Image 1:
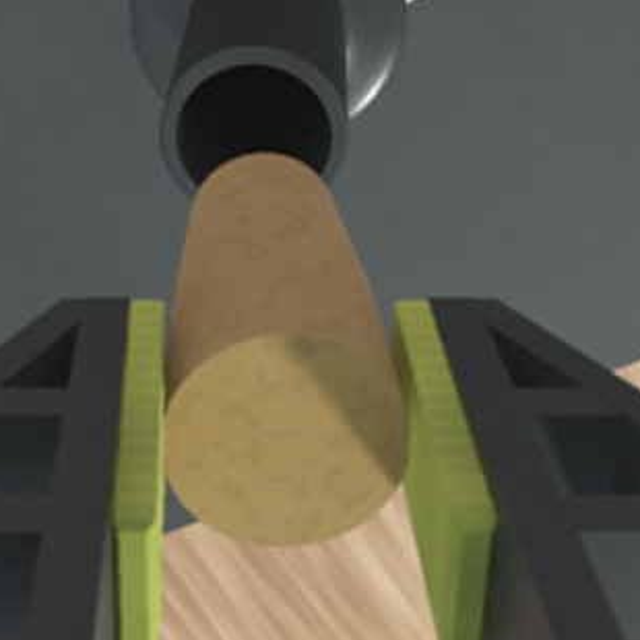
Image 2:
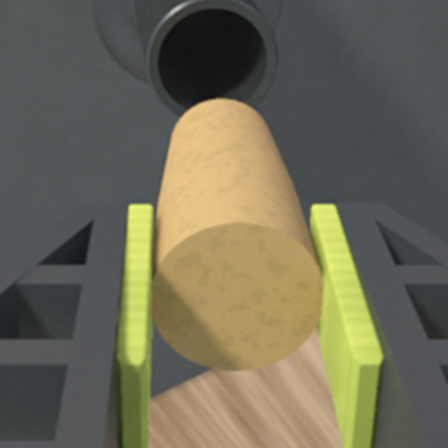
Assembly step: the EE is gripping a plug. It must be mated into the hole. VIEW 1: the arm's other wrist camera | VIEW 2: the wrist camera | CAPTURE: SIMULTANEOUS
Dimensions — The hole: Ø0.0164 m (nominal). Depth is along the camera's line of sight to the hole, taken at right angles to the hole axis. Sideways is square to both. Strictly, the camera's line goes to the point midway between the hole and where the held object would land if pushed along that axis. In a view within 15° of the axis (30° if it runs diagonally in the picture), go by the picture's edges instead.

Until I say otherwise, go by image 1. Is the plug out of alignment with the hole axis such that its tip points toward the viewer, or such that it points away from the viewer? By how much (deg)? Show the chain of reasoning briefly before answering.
If it were straight, the plug would be seen about 26° from end-on
It's seen about 24° from end-on
Its tail end leans 26 - 24 = 2° toward the viewer, so its tip points away from the viewer
Final answer: Away, 2°
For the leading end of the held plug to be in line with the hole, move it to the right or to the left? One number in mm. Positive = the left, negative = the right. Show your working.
Tip at [262, 221], hole at [253, 138]
Gap along the axis ≈ 26.2 mm
Pushed straight in, it lands at [272, 111]
Its miss has a component of 16.6 px to the right
Scale that way ≈ 9.63 px/mm
Offset = 16.6 / 9.63 = 1.7 mm
Final answer: 1.7
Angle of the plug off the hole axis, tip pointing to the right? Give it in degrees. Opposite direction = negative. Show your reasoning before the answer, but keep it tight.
Tip at [262, 221]
30 mm back along its center line: [281, 397]
If it were straight, that would be at [245, 410]
The difference has a component of 34.0 px to the right
At about 14.54 px/mm, that's 34.0 / 14.54 = 2.3 mm
Its tail end leans asin(2.3 / 30) = 4° that way, so its tip points to the left
Final answer: -4
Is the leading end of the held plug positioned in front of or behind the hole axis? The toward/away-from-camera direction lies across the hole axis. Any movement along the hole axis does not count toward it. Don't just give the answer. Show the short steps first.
Image 1: tip at [262, 221], hole at [253, 138]
Image 2: tip at [220, 146], hole at [212, 62]
Let g be the gap along the axis, d the offset away from image 1's camera, and s the offset to the right in image 1
s ≈ 1.7 mm
In image 1 it looks 7.1 mm out along the axis: 0.38 g + 0.92 d - 0.01 s = 7.1
In image 2 it looks 10.1 mm out along the axis: 0.31 g - 0.85 d - 0.42 s = 10.1
Solving: g = 26.3 mm, d = -3.1 mm
Final answer: In front
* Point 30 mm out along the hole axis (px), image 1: [237, 271]
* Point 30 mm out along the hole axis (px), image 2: [241, 133]
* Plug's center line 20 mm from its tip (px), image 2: [228, 220]
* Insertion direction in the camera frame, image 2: [-0.08, -0.41, 0.91]
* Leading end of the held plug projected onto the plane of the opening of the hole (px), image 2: [199, 82]
